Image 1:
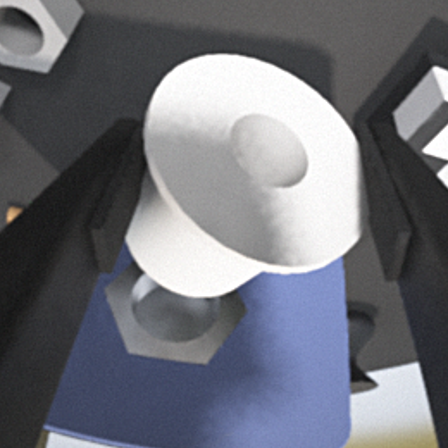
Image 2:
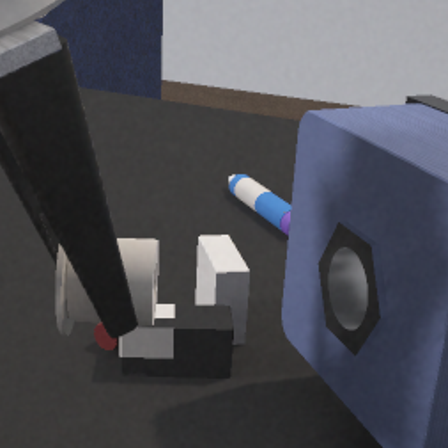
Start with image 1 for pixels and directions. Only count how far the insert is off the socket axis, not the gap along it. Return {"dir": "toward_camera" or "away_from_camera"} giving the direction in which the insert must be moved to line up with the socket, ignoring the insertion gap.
{"dir": "away_from_camera"}
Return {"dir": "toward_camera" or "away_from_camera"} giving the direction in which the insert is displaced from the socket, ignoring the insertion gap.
{"dir": "toward_camera"}
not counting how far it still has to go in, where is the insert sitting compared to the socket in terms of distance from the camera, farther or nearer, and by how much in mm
nearer, 9 mm
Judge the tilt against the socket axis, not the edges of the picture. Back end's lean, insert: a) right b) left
a
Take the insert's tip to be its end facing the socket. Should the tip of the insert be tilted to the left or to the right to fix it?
The tip should be tilted to the right.
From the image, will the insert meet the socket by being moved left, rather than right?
Yes
